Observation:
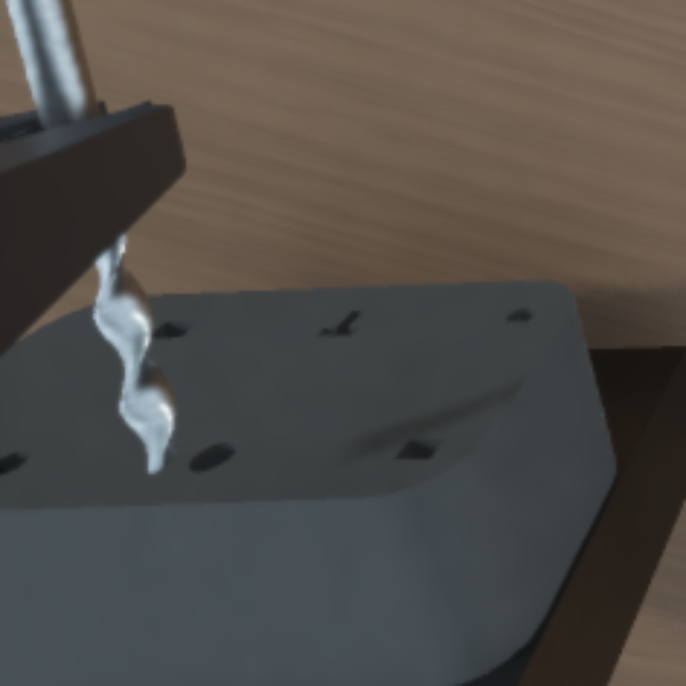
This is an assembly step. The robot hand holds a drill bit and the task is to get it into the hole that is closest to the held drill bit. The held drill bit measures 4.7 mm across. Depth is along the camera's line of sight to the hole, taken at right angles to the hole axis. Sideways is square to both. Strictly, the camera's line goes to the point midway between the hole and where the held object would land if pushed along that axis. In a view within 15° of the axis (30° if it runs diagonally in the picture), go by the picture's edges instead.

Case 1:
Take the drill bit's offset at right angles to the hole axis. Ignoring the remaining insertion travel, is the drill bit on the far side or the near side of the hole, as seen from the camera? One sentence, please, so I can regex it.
It is on the near side.
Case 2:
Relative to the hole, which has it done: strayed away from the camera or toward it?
toward
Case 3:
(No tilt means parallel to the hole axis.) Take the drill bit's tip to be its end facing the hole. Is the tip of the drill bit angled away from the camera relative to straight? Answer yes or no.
no
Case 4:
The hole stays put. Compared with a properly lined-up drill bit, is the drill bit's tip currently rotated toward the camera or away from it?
The tip is rotated 2° toward the camera.
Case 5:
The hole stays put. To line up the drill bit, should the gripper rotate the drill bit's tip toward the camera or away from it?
Rotate the tip 2° away from the camera.
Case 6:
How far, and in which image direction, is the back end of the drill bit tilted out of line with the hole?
6° to the right
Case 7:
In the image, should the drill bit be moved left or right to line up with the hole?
Right
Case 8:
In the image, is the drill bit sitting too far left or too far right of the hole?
Left
